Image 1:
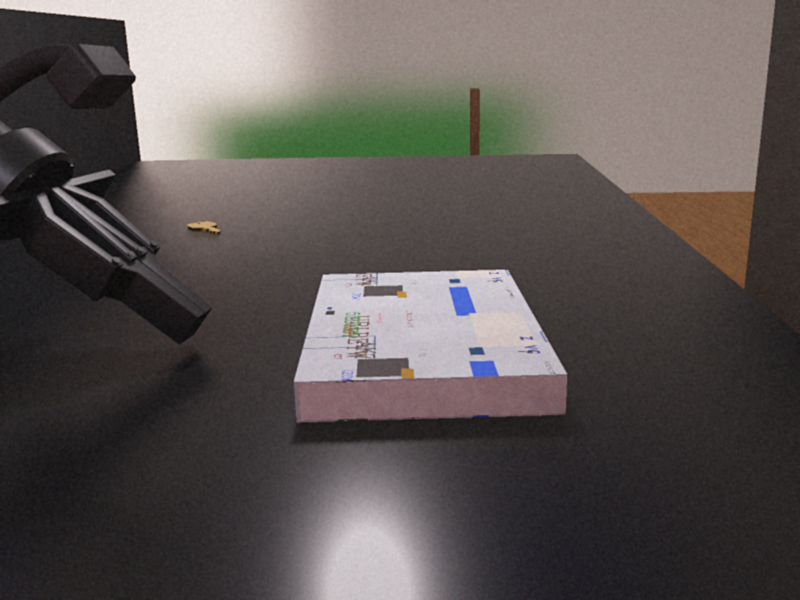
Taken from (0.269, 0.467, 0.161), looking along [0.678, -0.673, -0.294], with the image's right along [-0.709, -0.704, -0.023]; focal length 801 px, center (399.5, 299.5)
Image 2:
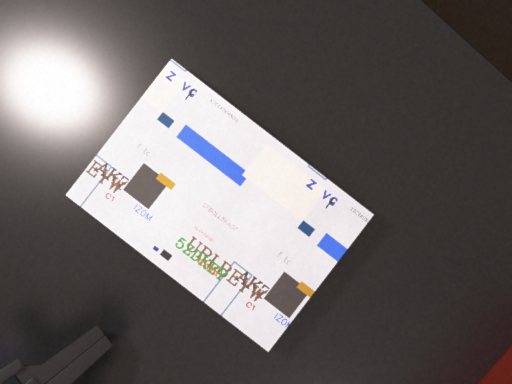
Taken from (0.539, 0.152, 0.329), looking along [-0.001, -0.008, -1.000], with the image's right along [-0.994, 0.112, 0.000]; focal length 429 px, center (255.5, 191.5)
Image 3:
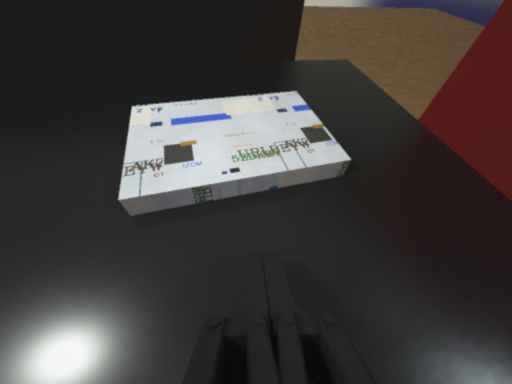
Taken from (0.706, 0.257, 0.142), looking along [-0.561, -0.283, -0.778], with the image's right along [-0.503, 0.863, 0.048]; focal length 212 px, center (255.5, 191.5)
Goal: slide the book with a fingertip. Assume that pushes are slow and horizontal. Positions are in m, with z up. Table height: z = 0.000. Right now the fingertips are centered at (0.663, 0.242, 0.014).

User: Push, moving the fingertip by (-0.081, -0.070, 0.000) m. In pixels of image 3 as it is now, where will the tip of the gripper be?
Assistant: (237, 151)

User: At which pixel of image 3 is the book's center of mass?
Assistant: (232, 139)

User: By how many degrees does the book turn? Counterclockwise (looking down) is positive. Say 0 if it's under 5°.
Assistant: 0
